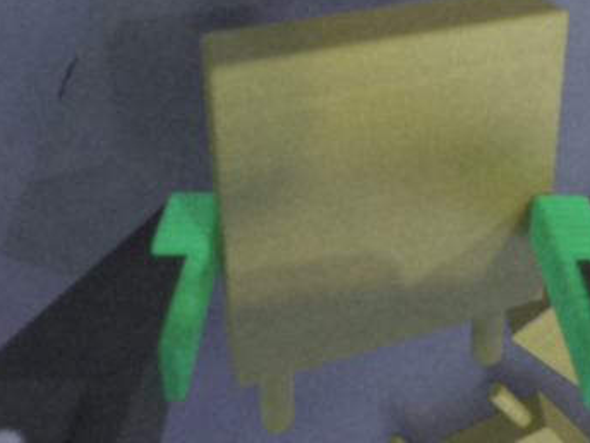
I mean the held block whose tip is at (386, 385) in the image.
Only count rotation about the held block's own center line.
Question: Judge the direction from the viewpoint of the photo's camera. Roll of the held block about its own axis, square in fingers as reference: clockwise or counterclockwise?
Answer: counterclockwise
